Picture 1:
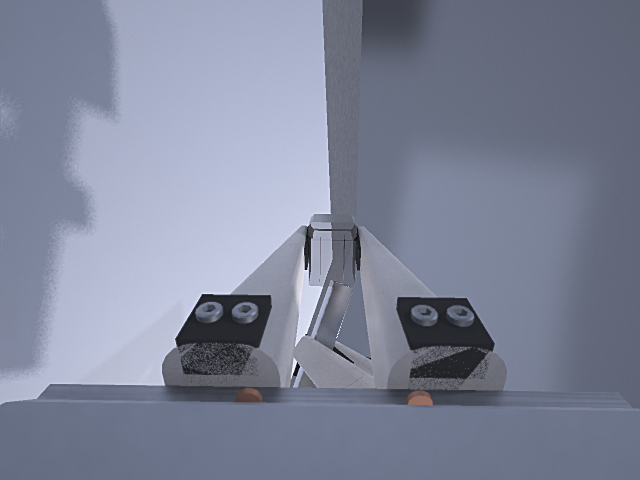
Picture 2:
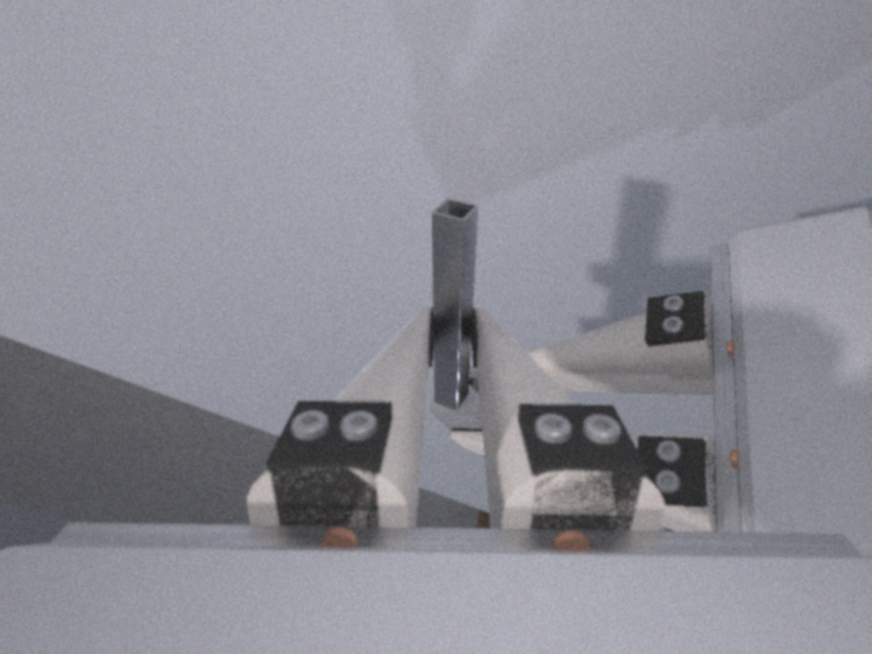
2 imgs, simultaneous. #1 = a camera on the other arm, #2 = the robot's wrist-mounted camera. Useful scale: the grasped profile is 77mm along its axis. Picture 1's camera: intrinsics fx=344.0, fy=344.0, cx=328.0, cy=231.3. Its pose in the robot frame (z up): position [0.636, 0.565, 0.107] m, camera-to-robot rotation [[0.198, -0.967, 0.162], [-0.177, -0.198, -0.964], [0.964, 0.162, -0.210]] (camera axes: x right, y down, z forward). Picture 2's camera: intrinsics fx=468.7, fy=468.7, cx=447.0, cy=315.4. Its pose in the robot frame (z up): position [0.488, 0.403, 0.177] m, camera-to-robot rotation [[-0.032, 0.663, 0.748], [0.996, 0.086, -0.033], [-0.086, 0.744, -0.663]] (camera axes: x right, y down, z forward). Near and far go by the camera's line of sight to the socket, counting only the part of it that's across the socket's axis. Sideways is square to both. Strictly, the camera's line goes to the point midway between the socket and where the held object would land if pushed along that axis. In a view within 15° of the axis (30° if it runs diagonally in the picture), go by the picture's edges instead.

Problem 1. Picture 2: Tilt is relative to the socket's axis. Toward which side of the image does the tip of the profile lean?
Left
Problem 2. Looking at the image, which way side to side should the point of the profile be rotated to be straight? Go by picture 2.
Right
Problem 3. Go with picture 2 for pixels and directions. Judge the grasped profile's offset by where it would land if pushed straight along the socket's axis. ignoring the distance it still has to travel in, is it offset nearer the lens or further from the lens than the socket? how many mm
nearer the lens, 3 mm
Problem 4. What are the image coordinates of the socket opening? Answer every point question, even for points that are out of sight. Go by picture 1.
(331, 277)
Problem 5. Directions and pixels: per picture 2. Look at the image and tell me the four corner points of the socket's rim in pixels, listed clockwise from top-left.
(449, 376), (474, 377), (467, 403), (442, 401)
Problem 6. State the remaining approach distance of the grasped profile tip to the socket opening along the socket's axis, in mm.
3 mm
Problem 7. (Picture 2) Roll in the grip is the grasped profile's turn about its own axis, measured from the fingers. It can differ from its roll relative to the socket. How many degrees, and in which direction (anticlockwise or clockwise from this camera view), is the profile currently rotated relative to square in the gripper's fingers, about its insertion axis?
25°, clockwise
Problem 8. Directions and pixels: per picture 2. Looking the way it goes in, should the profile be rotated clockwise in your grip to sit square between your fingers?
No
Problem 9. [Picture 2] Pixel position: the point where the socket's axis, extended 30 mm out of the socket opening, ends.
(423, 349)
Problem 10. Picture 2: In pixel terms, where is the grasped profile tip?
(451, 397)
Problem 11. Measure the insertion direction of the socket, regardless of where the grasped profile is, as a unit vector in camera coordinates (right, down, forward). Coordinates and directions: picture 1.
[0.01, -0.97, -0.25]
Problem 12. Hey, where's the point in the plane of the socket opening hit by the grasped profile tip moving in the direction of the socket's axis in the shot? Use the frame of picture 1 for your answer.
(342, 277)
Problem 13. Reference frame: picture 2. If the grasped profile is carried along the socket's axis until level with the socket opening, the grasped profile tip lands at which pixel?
(454, 401)
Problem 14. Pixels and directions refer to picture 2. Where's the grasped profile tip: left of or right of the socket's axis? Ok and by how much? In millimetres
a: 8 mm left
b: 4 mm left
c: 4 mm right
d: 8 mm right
b
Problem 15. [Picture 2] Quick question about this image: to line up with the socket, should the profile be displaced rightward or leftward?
It should be displaced rightward.
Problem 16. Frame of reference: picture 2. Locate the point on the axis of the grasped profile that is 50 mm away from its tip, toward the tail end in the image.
(453, 290)
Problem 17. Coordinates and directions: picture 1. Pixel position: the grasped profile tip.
(342, 283)
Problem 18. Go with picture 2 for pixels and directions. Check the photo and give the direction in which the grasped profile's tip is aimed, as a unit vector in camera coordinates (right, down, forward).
[-0.01, 0.77, 0.64]
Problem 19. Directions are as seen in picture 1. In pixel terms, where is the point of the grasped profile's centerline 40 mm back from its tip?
(313, 366)
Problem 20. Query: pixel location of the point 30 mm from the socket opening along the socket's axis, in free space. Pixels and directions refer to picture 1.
(330, 334)
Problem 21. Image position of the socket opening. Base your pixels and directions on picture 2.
(458, 389)
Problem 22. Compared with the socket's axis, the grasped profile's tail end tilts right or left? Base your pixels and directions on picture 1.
left
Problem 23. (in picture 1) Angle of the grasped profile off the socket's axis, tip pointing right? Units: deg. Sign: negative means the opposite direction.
+18
